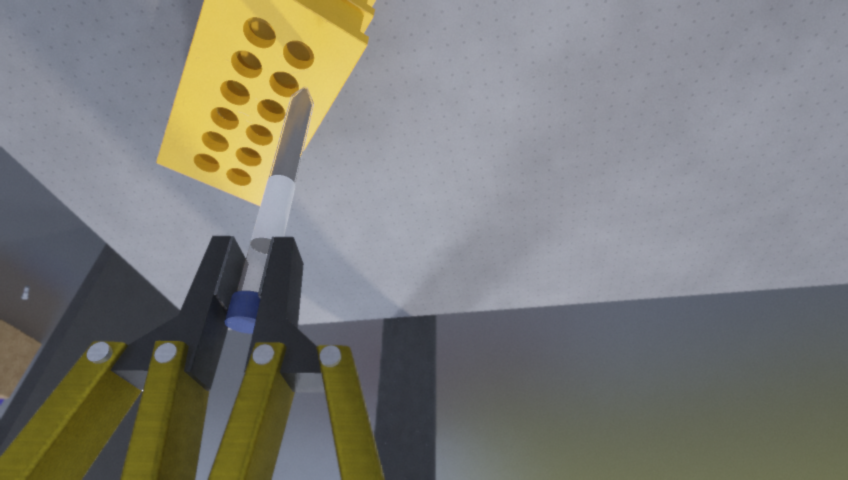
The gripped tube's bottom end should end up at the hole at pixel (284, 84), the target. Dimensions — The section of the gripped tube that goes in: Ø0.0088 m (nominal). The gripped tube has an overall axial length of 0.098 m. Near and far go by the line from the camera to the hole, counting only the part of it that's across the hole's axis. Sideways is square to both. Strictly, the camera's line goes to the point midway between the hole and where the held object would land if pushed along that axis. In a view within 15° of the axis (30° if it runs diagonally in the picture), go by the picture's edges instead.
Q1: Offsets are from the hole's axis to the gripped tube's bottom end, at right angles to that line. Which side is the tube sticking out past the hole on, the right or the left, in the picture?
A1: right
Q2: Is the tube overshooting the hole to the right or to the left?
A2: right
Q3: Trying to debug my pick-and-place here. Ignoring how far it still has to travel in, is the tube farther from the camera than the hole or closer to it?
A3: Closer
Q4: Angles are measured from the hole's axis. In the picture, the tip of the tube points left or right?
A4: left
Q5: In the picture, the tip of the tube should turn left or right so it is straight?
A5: right
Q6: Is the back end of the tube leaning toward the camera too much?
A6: No
